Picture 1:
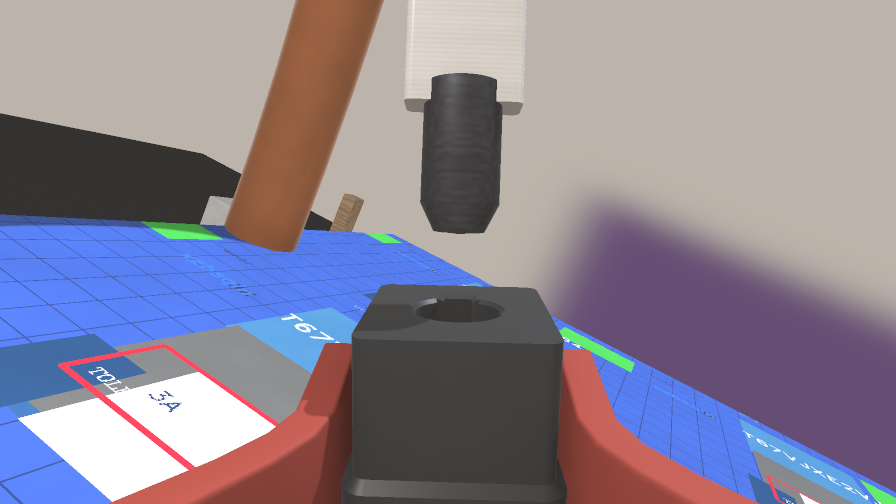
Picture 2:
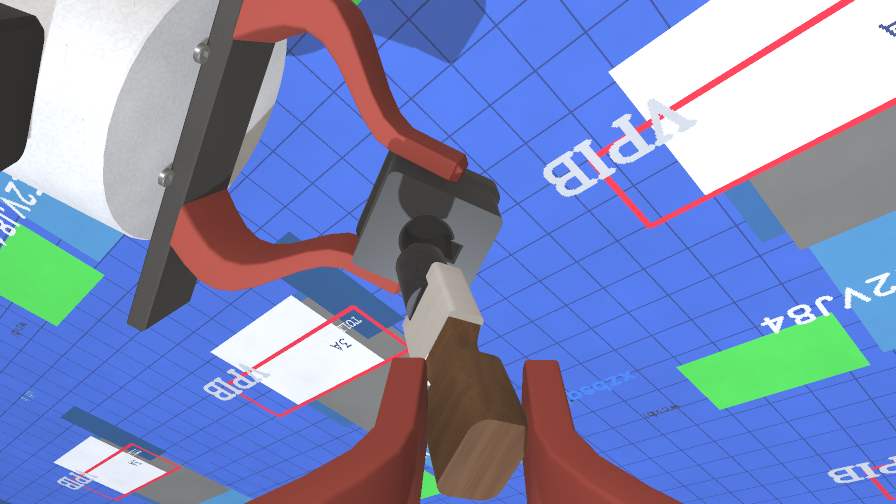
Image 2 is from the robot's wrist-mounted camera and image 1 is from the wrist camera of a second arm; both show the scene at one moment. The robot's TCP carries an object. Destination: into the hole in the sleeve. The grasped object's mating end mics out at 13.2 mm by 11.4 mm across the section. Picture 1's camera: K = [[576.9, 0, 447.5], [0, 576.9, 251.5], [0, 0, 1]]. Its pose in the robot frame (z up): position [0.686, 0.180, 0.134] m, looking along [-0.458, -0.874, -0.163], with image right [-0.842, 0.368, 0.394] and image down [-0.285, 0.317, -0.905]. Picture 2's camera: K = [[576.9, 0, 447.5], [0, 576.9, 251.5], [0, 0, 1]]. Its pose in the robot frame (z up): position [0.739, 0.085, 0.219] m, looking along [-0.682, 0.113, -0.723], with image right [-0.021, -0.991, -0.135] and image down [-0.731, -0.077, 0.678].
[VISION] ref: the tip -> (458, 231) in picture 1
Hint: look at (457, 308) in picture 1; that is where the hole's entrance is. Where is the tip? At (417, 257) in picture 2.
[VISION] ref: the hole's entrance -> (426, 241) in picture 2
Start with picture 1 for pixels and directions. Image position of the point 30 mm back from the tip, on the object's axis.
(466, 25)
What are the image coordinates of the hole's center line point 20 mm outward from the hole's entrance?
(461, 174)
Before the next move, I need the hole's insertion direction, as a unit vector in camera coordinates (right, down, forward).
[-0.02, 0.99, 0.17]
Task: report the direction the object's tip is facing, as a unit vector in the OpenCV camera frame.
[-0.04, 1.00, -0.04]
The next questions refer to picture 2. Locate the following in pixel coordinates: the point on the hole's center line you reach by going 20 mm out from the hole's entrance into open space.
(425, 275)
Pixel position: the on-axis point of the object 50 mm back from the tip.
(468, 409)
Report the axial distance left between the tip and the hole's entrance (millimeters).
12 mm
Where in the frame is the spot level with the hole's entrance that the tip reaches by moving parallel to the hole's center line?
(419, 237)
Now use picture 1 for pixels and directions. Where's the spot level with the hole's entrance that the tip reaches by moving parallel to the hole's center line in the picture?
(456, 312)
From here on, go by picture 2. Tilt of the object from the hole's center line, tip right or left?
Left
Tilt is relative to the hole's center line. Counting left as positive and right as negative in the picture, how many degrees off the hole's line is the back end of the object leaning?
-11°
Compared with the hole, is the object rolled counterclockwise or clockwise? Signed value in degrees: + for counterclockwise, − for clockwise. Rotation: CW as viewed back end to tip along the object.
0
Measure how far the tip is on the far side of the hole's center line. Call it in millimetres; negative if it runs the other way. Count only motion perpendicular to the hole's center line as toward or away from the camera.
-1
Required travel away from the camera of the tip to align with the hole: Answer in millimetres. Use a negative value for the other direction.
1
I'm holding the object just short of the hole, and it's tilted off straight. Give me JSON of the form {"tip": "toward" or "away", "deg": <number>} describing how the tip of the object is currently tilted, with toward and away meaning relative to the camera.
{"tip": "toward", "deg": 5}
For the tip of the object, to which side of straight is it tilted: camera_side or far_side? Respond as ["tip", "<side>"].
["tip", "camera_side"]
